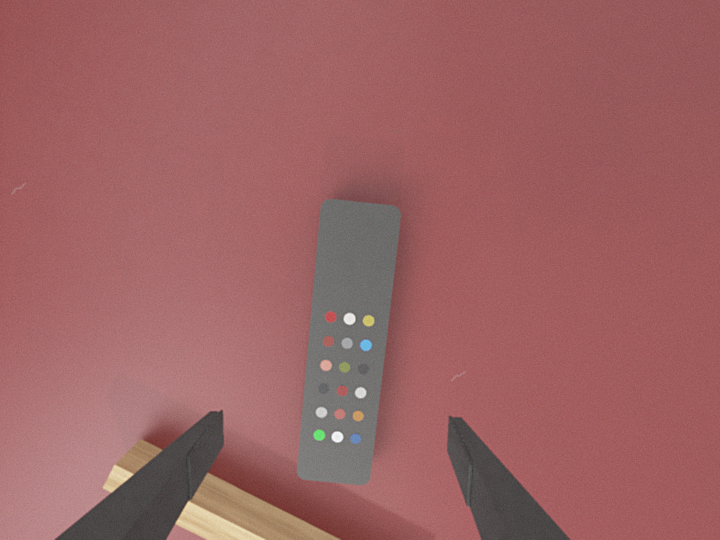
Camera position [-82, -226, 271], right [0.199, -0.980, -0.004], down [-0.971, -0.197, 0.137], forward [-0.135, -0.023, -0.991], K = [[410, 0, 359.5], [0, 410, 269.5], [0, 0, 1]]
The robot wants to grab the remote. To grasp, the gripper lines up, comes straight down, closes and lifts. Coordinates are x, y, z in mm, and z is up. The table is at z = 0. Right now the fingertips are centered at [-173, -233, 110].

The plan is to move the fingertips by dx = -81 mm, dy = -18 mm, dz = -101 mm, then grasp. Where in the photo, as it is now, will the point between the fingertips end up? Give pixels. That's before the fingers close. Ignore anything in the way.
[347, 466]

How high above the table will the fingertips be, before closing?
9 mm

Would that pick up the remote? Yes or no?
Yes
